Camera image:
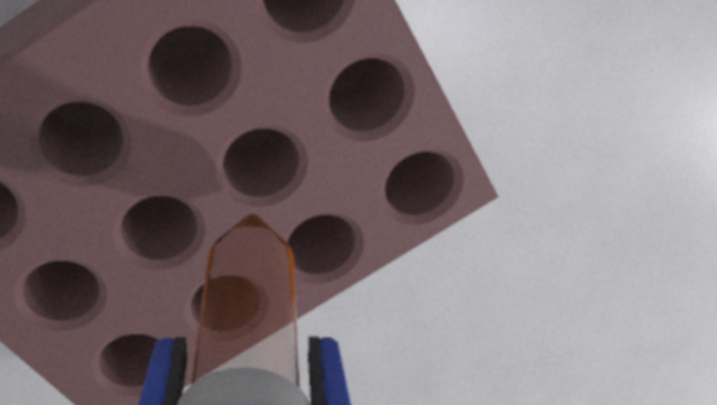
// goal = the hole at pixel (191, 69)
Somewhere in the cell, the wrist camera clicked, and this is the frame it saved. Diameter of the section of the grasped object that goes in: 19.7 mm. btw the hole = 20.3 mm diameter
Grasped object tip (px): [252, 222]
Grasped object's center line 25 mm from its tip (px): [250, 282]
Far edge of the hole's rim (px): [202, 107]
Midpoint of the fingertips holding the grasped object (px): [247, 347]
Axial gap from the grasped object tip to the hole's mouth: 14.2 mm
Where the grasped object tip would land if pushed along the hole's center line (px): [243, 194]
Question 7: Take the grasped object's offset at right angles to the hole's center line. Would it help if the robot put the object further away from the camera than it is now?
No
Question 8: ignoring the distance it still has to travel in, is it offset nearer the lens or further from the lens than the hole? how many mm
further from the lens, 37.4 mm
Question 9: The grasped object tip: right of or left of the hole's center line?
Right
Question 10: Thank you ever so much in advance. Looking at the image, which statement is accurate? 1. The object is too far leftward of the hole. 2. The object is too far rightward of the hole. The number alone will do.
2
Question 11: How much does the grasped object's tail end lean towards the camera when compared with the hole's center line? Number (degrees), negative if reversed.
2
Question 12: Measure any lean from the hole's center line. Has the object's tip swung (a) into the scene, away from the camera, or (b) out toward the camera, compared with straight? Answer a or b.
a
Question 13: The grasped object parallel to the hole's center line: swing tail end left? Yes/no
No
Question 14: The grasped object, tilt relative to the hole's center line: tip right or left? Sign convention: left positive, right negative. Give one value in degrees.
-10
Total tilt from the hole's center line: 10 deg
